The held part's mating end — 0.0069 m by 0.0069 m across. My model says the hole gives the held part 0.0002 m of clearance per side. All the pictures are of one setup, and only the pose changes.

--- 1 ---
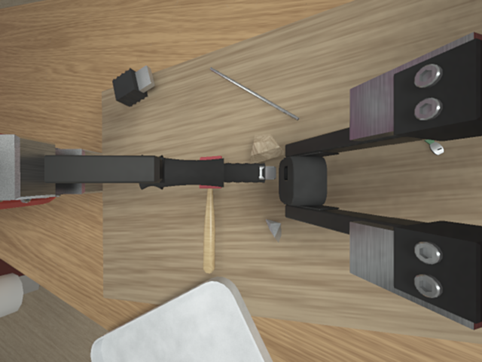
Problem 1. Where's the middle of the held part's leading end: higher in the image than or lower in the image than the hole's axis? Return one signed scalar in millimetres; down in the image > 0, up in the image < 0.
-0.1

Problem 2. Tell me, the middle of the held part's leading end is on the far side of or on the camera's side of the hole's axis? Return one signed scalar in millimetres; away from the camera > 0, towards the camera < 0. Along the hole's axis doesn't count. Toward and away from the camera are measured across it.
-1.5

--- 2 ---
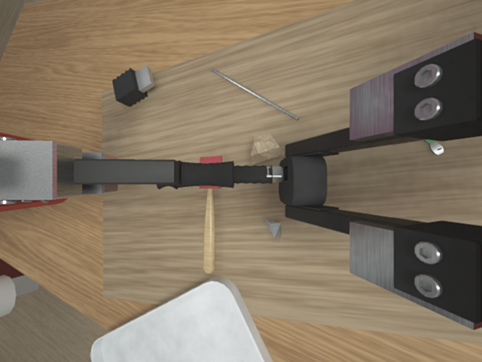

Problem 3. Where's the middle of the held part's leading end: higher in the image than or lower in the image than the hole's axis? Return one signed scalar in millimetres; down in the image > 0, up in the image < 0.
+0.7

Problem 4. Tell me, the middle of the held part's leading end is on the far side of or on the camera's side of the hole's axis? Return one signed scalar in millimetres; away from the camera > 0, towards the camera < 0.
+2.2

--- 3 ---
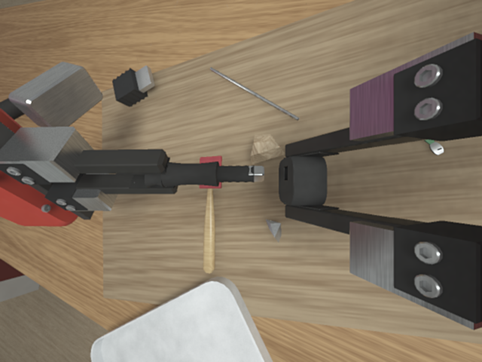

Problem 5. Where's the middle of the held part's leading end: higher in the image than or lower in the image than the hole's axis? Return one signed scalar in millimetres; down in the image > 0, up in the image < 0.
+0.3

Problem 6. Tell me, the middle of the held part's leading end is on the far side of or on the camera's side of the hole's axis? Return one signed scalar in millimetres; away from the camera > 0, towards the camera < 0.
+8.9

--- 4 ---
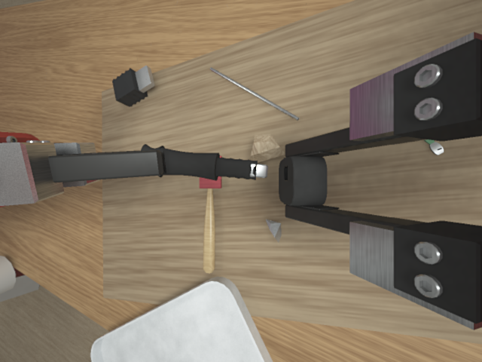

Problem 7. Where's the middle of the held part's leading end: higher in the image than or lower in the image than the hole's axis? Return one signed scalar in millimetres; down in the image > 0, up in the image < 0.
-0.9

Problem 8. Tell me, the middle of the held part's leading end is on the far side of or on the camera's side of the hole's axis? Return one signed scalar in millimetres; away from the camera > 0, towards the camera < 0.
-1.7

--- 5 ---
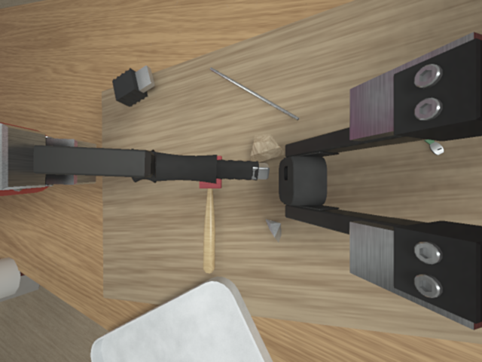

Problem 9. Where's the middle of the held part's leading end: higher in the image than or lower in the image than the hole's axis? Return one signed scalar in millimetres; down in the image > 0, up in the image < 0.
-0.9

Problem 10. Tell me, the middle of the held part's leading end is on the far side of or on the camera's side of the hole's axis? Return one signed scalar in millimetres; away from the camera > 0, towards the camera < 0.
-1.7

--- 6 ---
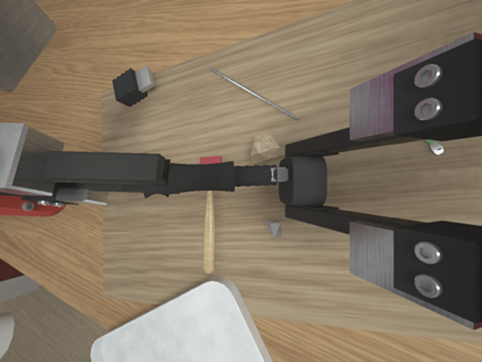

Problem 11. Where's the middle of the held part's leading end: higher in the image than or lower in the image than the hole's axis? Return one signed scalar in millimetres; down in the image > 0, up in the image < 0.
+0.8

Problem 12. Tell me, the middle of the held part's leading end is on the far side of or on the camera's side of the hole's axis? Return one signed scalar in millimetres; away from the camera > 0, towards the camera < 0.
-6.3

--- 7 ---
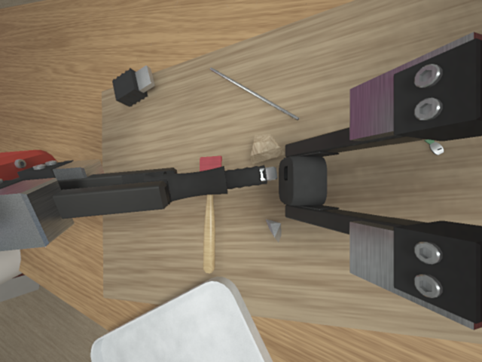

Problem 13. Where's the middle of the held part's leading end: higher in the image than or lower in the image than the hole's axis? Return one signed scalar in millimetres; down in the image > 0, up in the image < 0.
0.0

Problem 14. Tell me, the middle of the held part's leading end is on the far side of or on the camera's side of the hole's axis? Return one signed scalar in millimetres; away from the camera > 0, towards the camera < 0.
-0.1

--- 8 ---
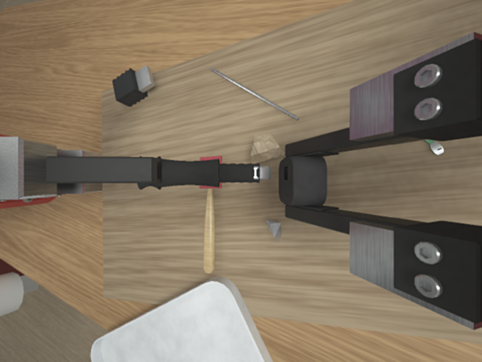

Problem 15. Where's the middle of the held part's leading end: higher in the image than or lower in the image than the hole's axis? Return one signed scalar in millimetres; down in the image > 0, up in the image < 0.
0.0

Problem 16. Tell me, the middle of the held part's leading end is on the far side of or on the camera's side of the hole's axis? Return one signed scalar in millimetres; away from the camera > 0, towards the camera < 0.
0.0
